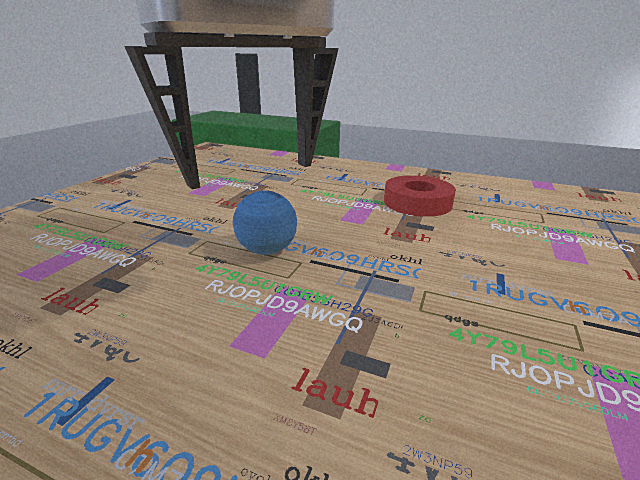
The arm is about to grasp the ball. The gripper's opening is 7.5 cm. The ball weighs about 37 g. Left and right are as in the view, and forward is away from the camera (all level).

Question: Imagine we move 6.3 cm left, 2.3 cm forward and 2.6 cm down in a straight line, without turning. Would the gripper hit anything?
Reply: No
